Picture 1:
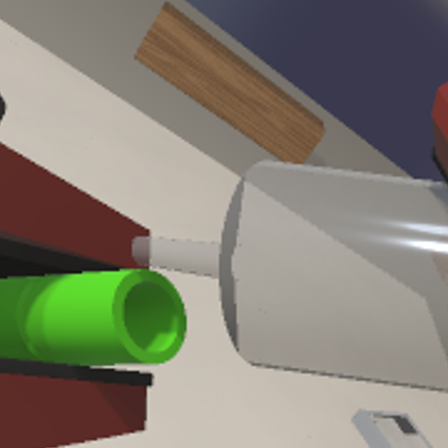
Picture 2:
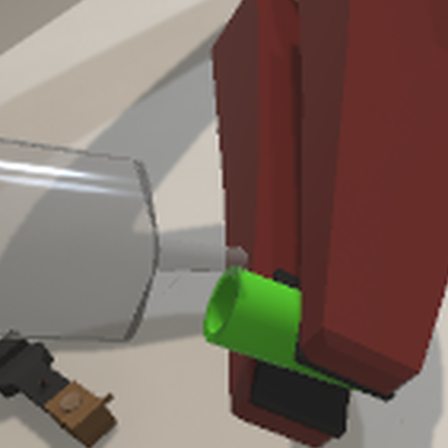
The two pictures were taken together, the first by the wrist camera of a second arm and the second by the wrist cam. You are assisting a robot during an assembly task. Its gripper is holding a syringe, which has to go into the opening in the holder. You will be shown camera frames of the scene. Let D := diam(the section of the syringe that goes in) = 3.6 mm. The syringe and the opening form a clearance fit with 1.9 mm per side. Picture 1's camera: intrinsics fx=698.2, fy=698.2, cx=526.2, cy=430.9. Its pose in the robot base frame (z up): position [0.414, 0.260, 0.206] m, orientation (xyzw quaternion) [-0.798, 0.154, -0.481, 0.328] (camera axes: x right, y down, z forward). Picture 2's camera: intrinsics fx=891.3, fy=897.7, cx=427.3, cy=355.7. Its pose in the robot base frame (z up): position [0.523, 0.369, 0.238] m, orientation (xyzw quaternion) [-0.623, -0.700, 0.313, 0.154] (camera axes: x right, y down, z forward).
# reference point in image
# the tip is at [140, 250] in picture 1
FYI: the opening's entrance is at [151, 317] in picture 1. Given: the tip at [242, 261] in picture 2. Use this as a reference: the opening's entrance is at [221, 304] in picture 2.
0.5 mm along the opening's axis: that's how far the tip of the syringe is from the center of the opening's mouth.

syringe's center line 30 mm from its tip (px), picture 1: [434, 288]
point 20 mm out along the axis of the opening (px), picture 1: [322, 309]
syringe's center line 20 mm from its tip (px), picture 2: [62, 244]
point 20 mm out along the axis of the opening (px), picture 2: [52, 245]
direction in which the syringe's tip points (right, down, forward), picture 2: [0.83, 0.03, 0.55]
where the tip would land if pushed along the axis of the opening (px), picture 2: [246, 262]
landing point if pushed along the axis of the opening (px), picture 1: [136, 250]

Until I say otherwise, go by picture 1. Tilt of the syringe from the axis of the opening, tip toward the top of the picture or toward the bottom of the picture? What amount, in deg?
up, 10 degrees

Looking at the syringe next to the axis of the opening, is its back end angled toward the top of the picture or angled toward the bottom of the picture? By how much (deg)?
down, 10 degrees

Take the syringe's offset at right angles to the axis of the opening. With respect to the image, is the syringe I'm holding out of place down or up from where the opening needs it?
up

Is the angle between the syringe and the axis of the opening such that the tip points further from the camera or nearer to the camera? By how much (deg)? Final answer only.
nearer, 11 degrees

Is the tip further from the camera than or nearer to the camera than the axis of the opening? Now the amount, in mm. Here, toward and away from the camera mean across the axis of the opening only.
nearer, 0.5 mm

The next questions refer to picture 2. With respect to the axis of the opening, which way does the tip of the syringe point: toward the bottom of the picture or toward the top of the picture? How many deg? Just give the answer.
up, 15 degrees

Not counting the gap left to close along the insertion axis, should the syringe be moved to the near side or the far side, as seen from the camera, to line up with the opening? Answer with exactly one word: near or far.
far

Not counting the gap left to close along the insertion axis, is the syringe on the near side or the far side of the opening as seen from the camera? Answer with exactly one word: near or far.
near

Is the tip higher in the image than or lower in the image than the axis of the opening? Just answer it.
higher

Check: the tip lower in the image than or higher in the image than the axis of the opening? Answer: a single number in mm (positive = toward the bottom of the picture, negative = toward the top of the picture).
-5.7
